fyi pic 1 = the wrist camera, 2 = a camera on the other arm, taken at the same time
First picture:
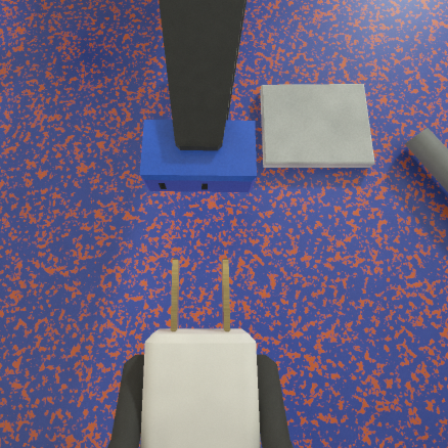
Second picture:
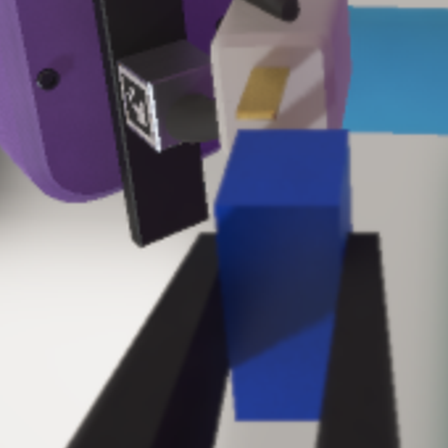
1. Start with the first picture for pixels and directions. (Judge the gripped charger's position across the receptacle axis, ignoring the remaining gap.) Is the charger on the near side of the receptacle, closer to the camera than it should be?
Yes
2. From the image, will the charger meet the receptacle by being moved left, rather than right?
Yes
